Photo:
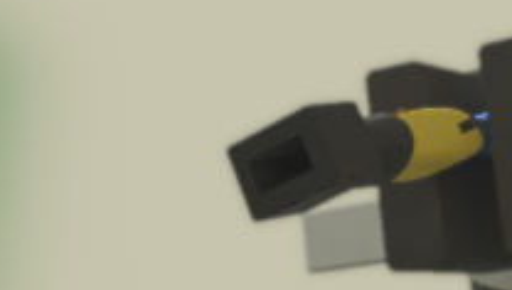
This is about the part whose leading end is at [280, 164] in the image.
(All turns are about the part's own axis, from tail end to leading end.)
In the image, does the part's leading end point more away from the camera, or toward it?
Toward
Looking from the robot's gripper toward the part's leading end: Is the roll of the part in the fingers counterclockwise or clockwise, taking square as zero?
Clockwise
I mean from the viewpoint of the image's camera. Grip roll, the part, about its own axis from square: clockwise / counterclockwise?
Counterclockwise
